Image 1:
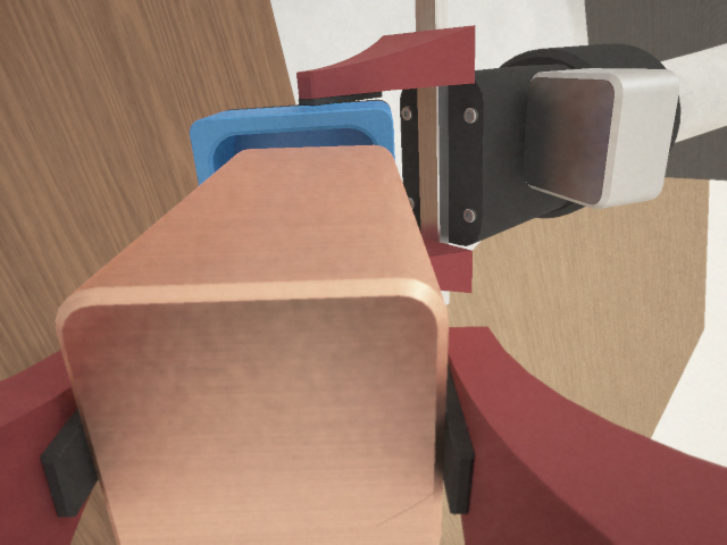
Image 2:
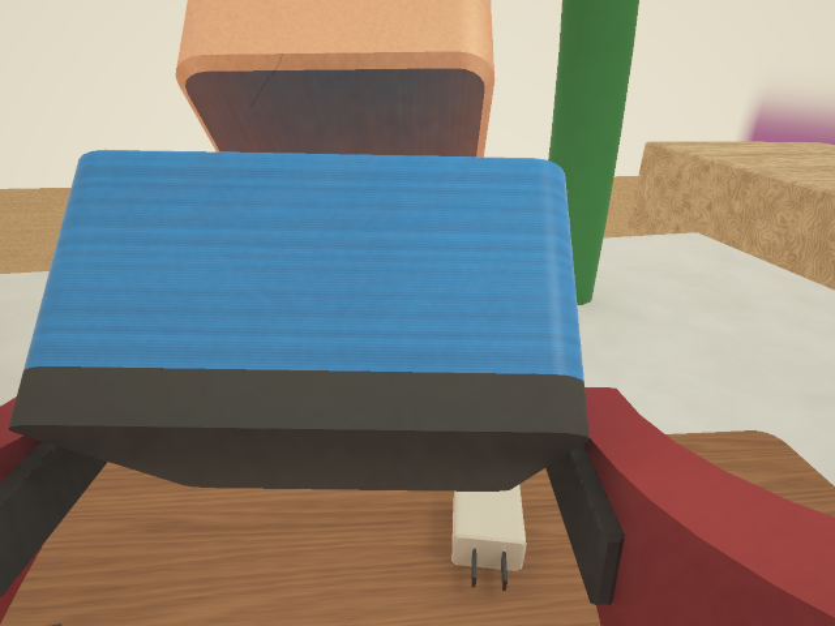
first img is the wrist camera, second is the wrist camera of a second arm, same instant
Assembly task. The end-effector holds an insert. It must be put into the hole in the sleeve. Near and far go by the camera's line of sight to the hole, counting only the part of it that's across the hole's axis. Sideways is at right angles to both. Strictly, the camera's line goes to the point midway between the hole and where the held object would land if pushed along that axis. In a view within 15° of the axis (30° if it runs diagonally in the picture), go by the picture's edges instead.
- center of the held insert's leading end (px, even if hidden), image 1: (317, 225)
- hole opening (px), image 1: (300, 214)
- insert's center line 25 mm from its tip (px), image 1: (308, 264)
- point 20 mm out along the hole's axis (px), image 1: (287, 238)
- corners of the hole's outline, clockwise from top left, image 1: (207, 137), (375, 126), (384, 284), (233, 291)
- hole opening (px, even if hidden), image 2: (344, 264)
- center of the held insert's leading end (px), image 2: (350, 159)
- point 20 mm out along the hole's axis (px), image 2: (351, 145)
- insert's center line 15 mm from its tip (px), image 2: (353, 70)
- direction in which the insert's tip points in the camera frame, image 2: [0.00, 0.94, -0.33]
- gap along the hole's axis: 13 mm
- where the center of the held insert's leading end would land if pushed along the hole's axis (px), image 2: (344, 243)
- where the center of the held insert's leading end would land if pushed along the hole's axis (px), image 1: (322, 210)
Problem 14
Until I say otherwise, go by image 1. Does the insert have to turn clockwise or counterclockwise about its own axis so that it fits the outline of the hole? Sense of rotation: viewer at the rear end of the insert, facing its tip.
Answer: counterclockwise
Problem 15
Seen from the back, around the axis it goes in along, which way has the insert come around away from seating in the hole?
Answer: Clockwise
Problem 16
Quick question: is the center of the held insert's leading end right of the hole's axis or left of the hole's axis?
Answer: right
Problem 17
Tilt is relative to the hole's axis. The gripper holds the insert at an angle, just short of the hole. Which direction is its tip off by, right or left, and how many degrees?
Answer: Left, 2 degrees
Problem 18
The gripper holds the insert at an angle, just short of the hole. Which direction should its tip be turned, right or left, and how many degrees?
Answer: Right, 2 degrees
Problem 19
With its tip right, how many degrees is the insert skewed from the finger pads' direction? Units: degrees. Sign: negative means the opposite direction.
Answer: 0
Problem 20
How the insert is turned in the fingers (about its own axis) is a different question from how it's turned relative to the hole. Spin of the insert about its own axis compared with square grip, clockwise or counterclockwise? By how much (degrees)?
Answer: 2° counterclockwise
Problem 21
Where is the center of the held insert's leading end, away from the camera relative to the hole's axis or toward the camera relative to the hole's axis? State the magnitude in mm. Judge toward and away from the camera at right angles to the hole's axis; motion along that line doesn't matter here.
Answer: 4 mm toward
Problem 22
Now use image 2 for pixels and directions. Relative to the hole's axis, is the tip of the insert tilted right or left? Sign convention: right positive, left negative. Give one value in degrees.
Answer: 1
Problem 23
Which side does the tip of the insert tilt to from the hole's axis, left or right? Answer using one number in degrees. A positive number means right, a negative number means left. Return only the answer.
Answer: 1
